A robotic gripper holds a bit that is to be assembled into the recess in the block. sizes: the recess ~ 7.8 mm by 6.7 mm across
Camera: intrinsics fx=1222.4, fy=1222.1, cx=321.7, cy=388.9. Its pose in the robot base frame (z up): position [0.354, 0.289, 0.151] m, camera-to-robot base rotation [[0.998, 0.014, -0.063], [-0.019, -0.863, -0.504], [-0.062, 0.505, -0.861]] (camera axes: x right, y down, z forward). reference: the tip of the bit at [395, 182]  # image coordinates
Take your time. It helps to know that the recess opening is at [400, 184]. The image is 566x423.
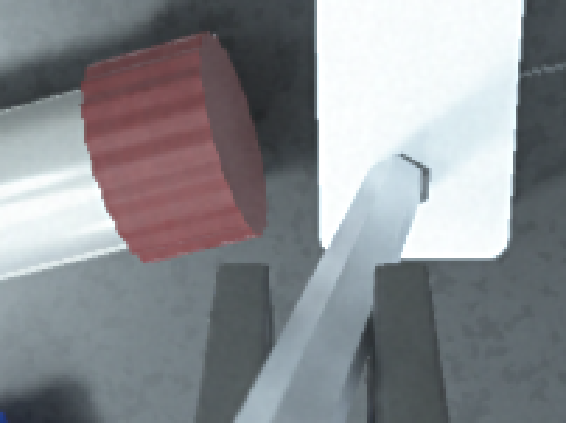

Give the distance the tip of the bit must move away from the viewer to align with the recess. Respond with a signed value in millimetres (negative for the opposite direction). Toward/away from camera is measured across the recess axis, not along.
0.4
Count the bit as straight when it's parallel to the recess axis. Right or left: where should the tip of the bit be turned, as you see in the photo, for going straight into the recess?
left
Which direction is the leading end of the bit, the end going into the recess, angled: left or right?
right
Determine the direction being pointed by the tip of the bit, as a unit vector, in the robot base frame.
[0.10, -0.11, -0.99]
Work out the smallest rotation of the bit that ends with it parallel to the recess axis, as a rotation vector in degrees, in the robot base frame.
[6, 6, 0]
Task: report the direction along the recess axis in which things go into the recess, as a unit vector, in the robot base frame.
[0.00, 0.00, -1.00]
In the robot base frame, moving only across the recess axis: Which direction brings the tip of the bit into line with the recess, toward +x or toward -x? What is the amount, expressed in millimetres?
+x, 0.6 mm
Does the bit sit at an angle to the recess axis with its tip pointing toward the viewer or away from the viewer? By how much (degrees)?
Away, 6 degrees
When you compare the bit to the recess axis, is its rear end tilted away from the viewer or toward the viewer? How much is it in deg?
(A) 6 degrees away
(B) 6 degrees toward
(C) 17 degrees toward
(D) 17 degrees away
B
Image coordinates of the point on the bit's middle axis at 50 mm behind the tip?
[330, 335]
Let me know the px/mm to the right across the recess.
8.4
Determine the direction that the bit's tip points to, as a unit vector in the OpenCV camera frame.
[0.16, -0.40, 0.90]
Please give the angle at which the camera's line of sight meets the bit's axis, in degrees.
15 degrees
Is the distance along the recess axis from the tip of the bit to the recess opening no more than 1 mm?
Yes
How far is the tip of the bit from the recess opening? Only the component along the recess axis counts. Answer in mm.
0.6 mm
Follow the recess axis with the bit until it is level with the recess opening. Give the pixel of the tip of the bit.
[395, 181]
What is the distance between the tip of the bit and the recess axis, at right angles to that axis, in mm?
0.7 mm
